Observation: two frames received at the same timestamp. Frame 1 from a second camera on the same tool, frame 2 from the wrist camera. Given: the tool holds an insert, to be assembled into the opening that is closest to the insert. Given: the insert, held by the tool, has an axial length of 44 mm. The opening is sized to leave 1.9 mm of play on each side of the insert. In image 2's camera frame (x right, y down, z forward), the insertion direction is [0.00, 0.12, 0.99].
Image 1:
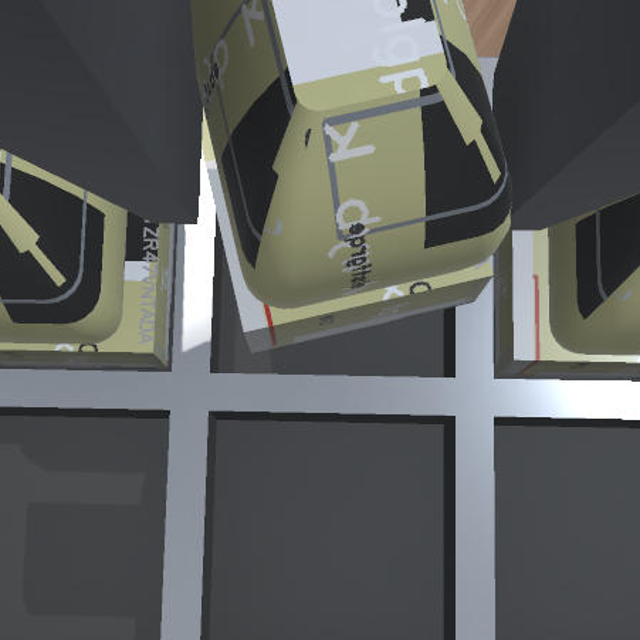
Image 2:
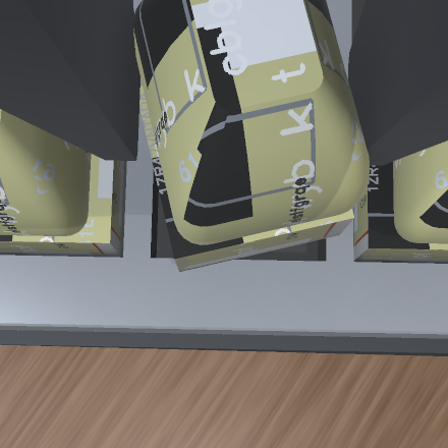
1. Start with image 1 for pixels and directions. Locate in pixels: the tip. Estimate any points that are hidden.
(336, 224)
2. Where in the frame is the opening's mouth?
(334, 256)
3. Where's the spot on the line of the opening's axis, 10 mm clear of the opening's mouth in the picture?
(337, 229)
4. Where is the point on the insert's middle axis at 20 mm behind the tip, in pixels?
(341, 154)
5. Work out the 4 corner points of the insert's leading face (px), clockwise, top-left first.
(210, 149), (413, 104), (465, 301), (256, 349)
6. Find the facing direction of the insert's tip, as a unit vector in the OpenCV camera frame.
[0.00, 0.12, 0.99]
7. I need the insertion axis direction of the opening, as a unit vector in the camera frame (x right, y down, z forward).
[0.00, 0.12, 0.99]
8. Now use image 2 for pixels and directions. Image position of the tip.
(240, 178)
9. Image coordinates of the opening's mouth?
(239, 174)
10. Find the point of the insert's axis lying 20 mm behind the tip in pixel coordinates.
(245, 132)
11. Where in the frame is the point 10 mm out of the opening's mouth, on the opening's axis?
(241, 154)
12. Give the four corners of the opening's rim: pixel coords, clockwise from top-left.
(156, 90), (326, 94), (326, 261), (150, 257)
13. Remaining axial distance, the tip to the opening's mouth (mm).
5 mm
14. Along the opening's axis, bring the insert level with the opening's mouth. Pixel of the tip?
(239, 187)
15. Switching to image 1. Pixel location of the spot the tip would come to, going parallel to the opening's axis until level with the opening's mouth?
(335, 238)
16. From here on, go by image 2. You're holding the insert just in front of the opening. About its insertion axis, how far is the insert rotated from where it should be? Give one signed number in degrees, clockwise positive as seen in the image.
-14.3°
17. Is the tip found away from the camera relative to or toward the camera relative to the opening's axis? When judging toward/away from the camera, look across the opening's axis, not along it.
toward
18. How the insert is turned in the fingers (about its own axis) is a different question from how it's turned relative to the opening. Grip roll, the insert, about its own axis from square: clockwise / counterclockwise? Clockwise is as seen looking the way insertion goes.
counterclockwise
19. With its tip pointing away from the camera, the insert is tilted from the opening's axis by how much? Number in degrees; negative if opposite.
0.0
